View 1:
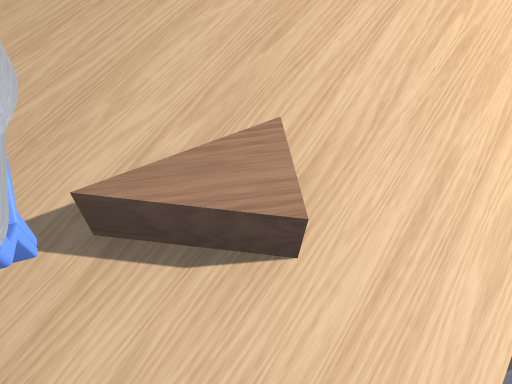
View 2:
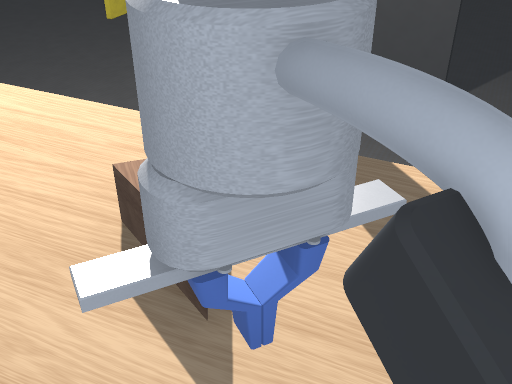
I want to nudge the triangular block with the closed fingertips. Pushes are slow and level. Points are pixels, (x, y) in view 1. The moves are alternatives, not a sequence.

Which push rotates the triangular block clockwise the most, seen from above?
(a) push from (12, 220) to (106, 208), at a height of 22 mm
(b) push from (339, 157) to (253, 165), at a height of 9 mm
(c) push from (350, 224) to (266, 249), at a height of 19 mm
(c)

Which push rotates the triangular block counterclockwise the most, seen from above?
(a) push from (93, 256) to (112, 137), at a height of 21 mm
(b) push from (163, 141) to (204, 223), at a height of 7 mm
(b)

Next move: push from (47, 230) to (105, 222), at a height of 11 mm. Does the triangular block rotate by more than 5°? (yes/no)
no
